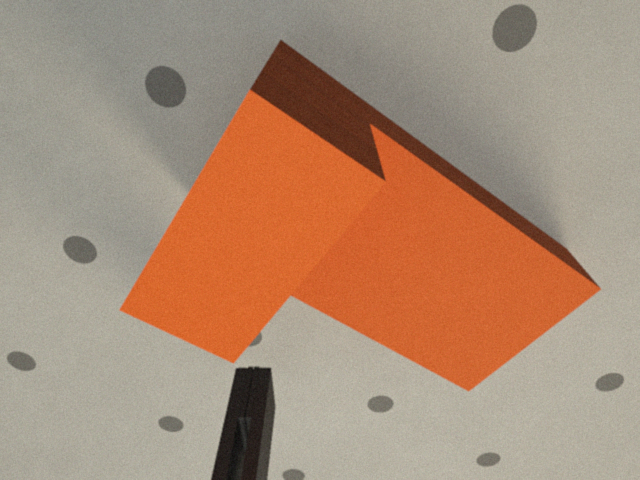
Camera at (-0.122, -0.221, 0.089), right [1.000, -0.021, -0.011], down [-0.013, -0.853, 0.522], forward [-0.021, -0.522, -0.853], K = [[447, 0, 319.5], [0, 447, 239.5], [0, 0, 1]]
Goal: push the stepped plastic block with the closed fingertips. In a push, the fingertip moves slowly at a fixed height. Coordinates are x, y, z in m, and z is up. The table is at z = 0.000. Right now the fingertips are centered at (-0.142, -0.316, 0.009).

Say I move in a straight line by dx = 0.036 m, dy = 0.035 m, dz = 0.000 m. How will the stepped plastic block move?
It slides, and turns counterclockwise by about 30° (seen from above).

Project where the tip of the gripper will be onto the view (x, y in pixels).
(404, 277)

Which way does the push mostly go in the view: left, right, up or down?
right

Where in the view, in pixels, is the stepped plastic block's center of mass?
(359, 233)

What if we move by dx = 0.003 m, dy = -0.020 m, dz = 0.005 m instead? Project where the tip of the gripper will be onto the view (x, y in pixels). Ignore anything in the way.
(270, 449)

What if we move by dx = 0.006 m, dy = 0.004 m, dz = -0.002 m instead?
(277, 369)

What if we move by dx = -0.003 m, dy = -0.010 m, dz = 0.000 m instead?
(248, 410)
